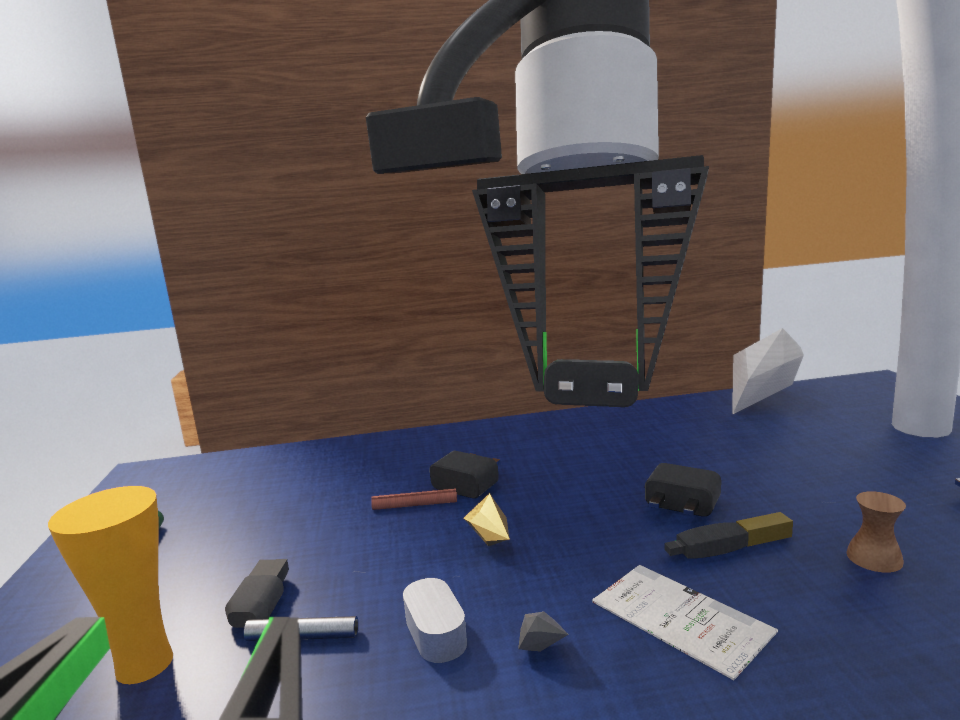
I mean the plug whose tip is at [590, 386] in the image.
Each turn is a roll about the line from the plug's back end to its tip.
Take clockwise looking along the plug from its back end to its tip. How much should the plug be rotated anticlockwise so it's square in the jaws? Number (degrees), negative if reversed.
-3
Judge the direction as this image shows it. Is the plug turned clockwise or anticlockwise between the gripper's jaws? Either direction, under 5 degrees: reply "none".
none
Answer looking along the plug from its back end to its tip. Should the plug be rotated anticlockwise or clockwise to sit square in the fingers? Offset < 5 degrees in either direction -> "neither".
neither
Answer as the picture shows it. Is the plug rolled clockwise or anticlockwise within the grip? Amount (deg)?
Clockwise, 3 degrees
